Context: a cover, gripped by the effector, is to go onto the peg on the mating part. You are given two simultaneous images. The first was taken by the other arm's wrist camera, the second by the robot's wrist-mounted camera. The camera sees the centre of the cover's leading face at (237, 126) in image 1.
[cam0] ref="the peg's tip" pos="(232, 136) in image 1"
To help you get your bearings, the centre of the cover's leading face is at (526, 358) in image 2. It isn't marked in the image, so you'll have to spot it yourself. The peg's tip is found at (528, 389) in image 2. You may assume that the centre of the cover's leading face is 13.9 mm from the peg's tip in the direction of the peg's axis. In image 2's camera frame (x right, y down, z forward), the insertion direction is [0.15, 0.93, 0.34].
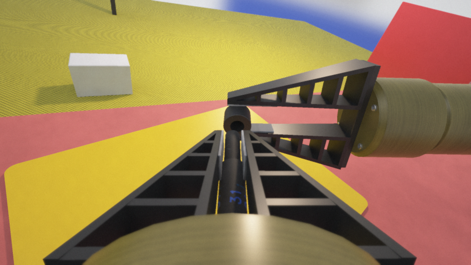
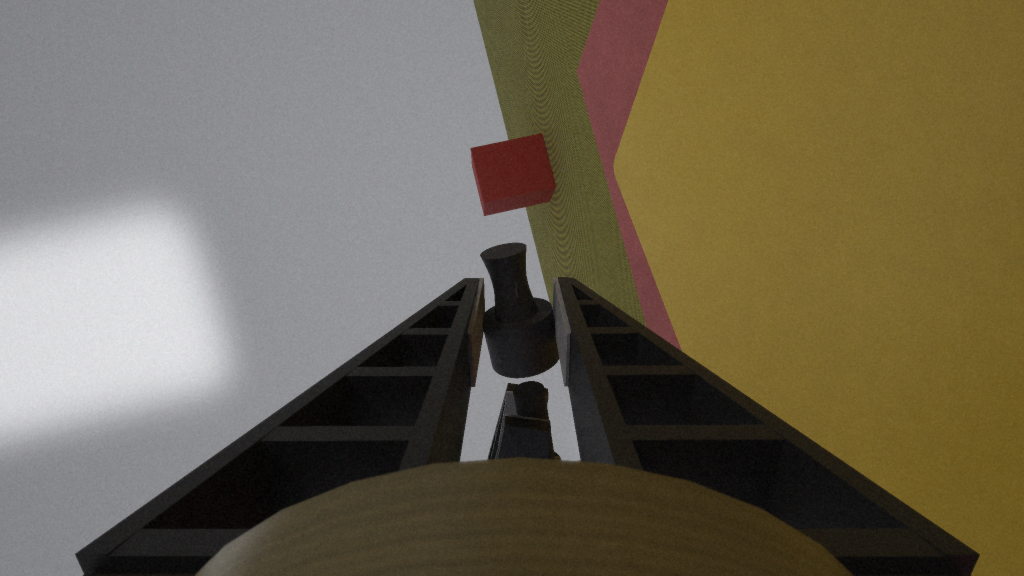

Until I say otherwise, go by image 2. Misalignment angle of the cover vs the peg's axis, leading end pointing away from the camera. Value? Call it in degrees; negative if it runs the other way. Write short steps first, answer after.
Leading end at (526, 358)
30 mm back along its center line: (508, 272)
If it were straight, that would be at (511, 271)
The difference has a component of 0.6 px closer to the camera
At about 1.04 px/mm, that's 0.6 / 1.04 = 0.6 mm
Its rear end leans asin(0.6 / 30) = 1° that way, so its leading end points farther from the camera
Final answer: +1
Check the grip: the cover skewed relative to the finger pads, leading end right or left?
Right
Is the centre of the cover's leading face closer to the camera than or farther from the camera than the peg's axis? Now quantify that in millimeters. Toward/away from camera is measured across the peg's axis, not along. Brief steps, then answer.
Image 2: leading end at (526, 358), peg at (528, 389)
Image 1: leading end at (237, 126), peg at (232, 136)
Let g be the gap along the axis, d the offset away from image 2's camera, and s the offset to the right in image 2
s ≈ 0.9 mm
In image 2 it looks 9.7 mm out along the axis: 0.84 g + 0.54 d = 9.7
In image 1 it looks 3.7 mm across the axis (right is positive): -1.0 d - 0.09 s = 3.7
Solving: g = 14.0 mm, d = -3.8 mm
Final answer: Closer, 3.8 mm
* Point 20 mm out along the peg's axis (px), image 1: (232, 120)
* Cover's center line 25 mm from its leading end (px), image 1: (237, 109)
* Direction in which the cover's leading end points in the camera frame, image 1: [-0.01, 0.63, -0.78]
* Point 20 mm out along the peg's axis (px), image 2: (519, 337)
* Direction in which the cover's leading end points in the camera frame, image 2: [0.19, 0.91, 0.36]
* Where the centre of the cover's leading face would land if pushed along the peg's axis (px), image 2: (532, 395)
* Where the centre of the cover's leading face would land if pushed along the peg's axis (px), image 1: (237, 137)
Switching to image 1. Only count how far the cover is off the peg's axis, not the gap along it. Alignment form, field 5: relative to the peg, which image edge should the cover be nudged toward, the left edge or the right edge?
Left edge
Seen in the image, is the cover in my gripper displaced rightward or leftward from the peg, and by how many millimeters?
Rightward, 3.7 mm
